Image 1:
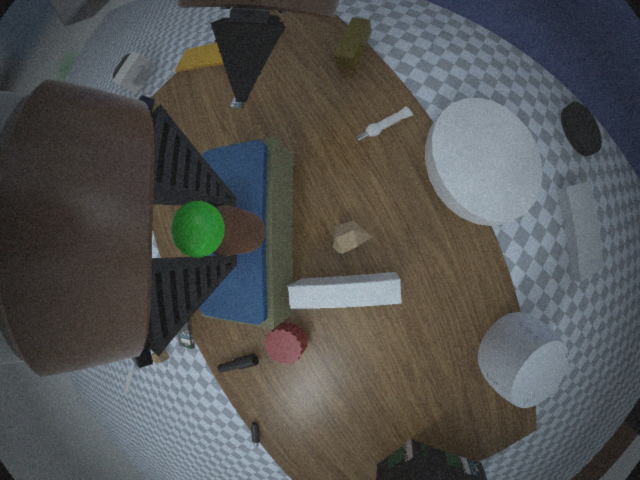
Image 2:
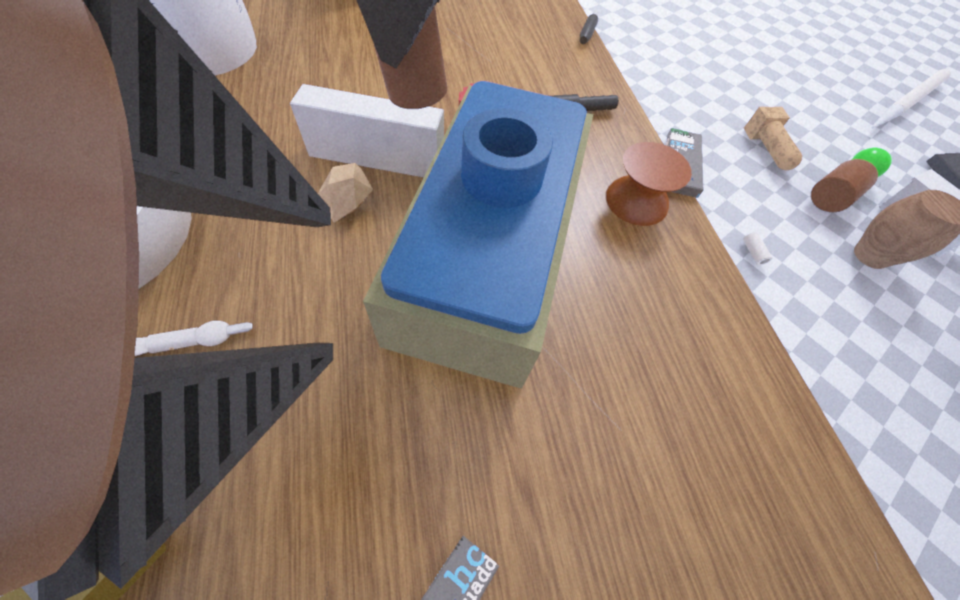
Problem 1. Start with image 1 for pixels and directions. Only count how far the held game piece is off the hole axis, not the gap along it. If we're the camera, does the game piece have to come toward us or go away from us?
away from us
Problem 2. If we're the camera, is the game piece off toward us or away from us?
toward us
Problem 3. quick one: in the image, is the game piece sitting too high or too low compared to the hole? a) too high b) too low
a
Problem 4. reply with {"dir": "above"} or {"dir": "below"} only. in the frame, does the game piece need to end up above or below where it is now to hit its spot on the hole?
{"dir": "below"}
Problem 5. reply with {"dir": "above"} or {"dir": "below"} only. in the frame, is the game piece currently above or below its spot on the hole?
{"dir": "above"}
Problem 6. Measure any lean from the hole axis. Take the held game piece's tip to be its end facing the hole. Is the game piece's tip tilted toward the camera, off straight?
No.
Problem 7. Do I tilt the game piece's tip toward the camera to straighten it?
Yes.
